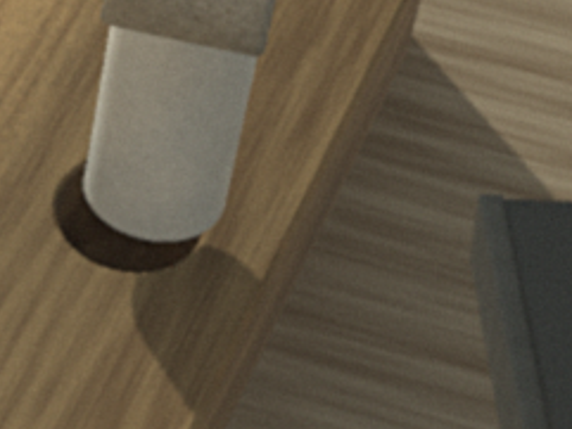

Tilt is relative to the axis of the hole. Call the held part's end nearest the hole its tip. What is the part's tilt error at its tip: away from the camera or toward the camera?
The tip is off by 6° toward the camera.
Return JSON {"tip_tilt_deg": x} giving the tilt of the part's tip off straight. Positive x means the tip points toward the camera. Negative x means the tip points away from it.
{"tip_tilt_deg": 6}
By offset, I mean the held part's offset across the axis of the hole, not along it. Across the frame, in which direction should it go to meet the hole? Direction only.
left
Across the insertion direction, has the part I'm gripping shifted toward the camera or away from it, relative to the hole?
It has shifted toward the camera.
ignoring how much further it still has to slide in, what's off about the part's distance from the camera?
it's too close
